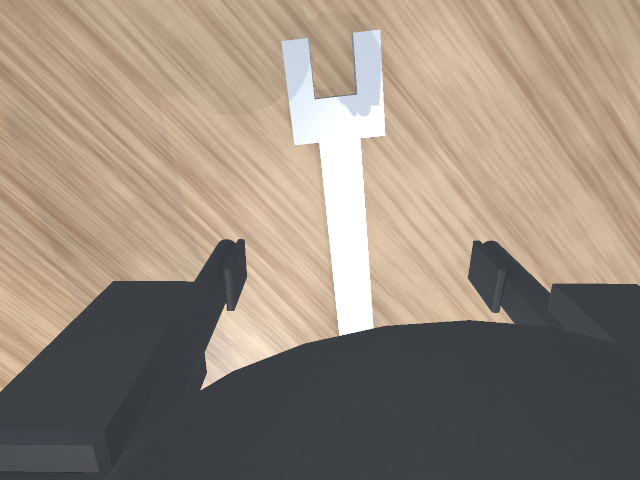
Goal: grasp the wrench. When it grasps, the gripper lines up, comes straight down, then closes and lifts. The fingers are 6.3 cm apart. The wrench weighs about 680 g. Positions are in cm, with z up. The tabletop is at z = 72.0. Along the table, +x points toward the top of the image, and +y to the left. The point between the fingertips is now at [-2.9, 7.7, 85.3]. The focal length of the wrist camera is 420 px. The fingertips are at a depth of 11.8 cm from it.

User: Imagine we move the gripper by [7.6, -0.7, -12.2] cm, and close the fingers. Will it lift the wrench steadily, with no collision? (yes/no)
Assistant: no

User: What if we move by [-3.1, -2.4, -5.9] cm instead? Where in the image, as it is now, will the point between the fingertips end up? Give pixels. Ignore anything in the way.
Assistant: [399, 268]

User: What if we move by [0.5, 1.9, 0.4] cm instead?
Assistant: [287, 246]
